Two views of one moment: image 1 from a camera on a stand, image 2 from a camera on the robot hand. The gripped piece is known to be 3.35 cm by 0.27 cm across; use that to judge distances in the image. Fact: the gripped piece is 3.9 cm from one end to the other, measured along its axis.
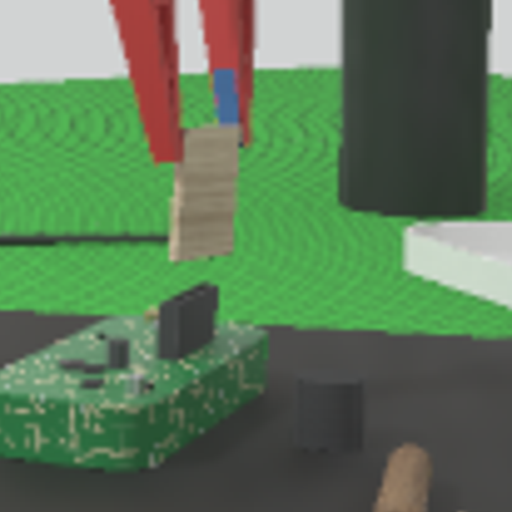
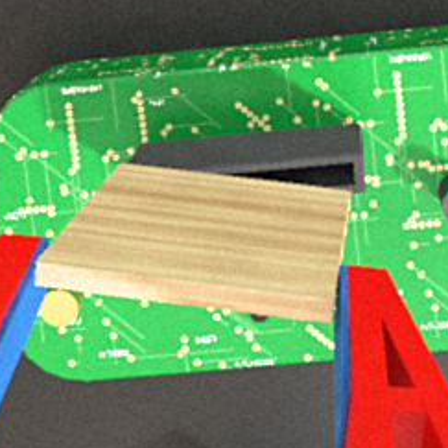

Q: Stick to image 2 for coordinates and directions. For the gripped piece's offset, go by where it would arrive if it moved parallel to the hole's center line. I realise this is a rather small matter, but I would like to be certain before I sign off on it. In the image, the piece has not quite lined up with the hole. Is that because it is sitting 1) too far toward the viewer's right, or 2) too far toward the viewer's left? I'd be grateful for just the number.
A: 2

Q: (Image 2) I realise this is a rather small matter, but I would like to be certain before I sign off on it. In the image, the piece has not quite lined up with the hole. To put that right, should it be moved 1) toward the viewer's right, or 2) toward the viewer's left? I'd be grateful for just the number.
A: 1

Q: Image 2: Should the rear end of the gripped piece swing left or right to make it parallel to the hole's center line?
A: Right

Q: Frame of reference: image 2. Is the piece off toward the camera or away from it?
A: toward

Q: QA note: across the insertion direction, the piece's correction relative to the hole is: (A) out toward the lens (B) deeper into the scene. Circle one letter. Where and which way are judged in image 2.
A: B

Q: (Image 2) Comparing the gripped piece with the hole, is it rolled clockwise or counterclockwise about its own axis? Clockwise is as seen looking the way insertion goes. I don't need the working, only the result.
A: Clockwise
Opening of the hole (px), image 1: (189, 293)
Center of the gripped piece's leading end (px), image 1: (200, 258)
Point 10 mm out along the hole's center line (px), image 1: (190, 260)
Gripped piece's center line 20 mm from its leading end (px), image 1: (205, 191)
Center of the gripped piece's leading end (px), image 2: (234, 185)
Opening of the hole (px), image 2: (242, 183)
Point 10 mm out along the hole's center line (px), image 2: (236, 205)
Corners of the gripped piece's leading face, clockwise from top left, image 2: (120, 162), (351, 190), (349, 208), (118, 180)
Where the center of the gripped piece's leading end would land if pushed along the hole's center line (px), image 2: (240, 162)
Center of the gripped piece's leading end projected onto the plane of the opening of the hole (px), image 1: (199, 294)

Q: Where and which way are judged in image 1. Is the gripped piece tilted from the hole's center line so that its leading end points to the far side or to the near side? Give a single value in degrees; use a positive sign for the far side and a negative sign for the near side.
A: -2

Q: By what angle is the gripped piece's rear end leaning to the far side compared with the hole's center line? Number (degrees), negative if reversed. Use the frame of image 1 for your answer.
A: +2
